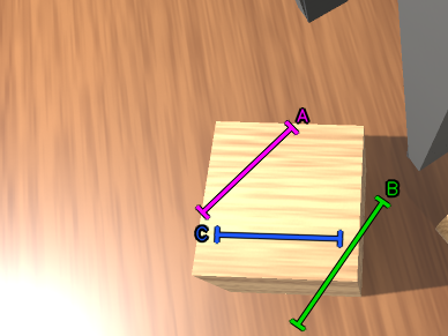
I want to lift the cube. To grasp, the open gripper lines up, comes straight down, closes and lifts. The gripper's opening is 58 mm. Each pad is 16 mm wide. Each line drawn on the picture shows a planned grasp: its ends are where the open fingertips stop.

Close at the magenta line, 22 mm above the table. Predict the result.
It slips out as the fingers close.
